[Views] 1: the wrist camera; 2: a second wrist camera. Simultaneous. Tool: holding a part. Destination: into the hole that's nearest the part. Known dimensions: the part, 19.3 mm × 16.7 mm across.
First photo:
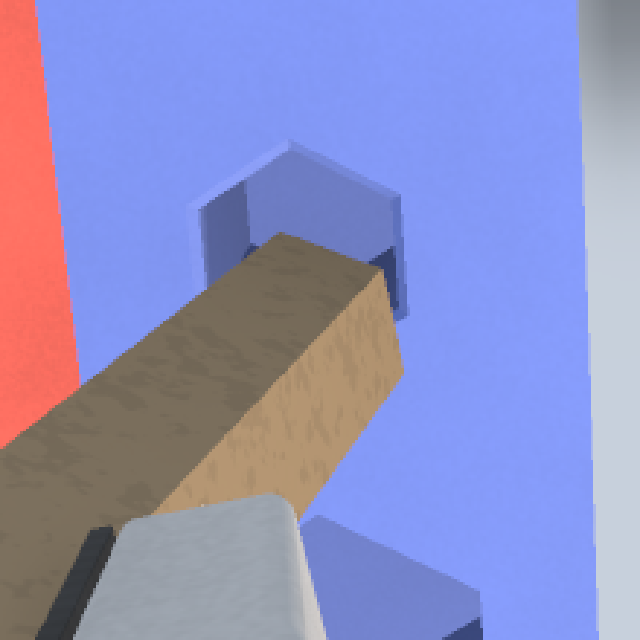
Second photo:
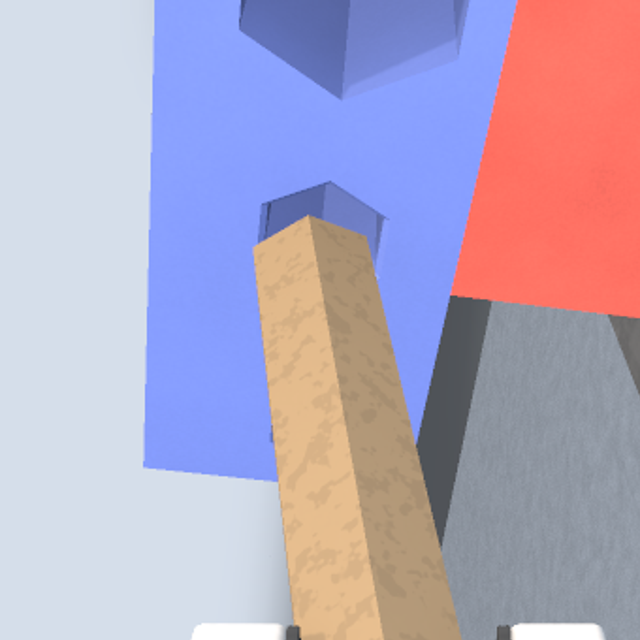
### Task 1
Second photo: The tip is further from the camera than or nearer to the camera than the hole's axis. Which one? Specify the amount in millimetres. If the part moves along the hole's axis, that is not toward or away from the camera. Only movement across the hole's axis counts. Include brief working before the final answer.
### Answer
The second photo: tip at (311, 267), hole at (322, 242)
The first photo: tip at (304, 335), hole at (298, 260)
Let g be the gap along the axis, d the offset away from the second photo's camera, and s the offset to the right in the second photo
s ≈ -1.2 mm
In the second photo it looks 3.9 mm out along the axis: 0.59 g + 0.81 d = 3.9
In the first photo it looks 5.9 mm out along the axis: 0.23 g - 0.85 d + 0.47 s = 5.9
Solving: g = 12.4 mm, d = -4.2 mm
Final answer: 4.2 mm nearer
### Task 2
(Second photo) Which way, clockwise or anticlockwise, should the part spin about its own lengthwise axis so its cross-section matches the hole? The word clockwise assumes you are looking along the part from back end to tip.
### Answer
clockwise
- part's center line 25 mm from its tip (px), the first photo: (222, 420)
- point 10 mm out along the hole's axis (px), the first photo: (288, 284)
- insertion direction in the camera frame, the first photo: [0.00, -0.29, 0.96]
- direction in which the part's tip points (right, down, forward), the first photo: [0.17, -0.30, 0.94]
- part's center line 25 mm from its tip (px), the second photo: (331, 382)
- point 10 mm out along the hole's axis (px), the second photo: (318, 280)
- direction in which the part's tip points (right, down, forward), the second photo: [-0.16, -0.62, 0.76]
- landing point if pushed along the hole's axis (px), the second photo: (316, 219)
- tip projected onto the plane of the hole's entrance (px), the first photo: (315, 303)
